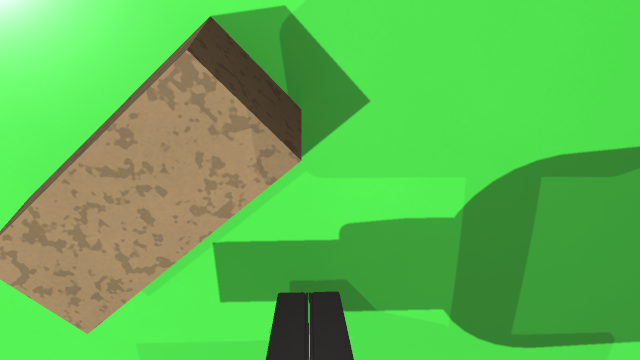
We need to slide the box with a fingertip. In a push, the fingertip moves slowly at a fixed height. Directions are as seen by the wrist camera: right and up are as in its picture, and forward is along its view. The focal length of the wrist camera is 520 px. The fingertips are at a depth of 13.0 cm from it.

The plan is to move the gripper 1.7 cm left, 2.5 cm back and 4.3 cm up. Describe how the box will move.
It slides, and turns counterclockwise by about 35° (seen from above).
